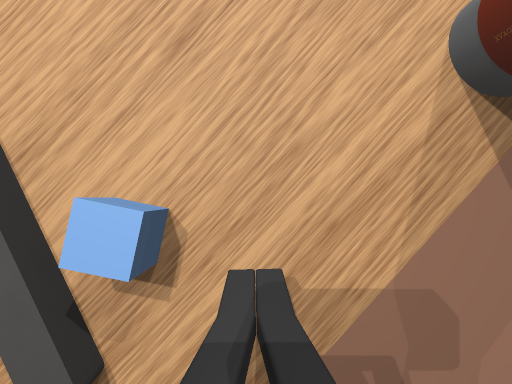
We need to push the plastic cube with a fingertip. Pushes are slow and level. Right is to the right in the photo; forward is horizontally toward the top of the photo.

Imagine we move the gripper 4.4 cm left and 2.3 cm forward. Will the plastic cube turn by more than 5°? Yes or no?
Yes

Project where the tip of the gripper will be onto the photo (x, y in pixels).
(141, 219)

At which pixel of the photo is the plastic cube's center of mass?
(120, 234)

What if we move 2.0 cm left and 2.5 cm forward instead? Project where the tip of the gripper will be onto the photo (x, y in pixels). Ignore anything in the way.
(203, 215)

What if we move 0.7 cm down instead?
(255, 274)
